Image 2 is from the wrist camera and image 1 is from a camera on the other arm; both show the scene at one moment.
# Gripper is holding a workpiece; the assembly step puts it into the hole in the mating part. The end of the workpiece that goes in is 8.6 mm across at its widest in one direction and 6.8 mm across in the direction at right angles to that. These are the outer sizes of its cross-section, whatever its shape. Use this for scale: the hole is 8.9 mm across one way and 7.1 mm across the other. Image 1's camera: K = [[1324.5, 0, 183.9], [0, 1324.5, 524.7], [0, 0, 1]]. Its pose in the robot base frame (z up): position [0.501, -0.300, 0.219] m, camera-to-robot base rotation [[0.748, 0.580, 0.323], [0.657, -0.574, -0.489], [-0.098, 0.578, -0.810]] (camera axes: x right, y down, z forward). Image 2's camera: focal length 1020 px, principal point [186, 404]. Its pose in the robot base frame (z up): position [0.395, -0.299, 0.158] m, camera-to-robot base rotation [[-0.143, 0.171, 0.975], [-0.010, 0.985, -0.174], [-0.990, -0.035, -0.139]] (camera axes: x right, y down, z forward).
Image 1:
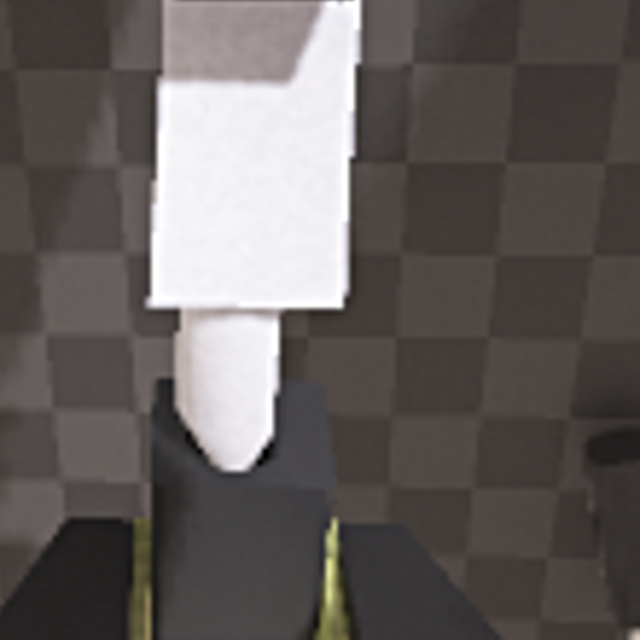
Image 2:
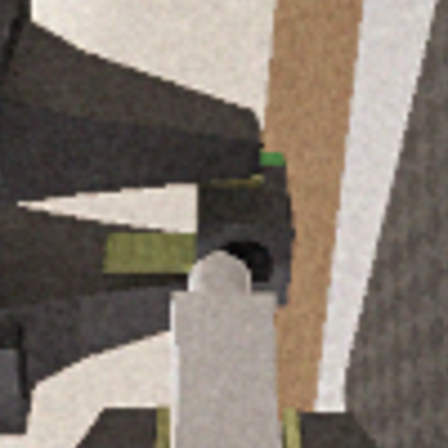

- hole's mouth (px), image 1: [241, 429]
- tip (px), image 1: [233, 455]
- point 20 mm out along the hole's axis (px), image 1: [253, 193]
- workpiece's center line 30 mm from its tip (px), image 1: [253, 66]
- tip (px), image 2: [219, 262]
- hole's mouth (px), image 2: [243, 266]
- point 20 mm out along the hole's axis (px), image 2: [248, 350]
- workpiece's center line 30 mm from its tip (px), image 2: [223, 396]
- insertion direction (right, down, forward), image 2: [0.01, -0.64, 0.77]
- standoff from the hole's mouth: 0 mm
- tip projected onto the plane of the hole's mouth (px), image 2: [219, 262]
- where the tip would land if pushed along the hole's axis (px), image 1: [233, 456]

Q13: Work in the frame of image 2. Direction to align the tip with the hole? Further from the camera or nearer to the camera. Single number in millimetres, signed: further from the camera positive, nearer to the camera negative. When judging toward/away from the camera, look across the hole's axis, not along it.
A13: 1

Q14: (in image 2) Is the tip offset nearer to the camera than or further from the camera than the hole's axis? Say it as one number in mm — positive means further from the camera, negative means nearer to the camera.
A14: -1

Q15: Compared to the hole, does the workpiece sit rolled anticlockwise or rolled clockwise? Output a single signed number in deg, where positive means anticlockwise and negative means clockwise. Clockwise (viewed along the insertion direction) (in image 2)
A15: 0

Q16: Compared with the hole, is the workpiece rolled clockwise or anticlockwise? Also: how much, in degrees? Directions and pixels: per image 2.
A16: 0°

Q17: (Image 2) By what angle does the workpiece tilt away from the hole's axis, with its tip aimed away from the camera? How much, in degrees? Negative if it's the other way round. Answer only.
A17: 0
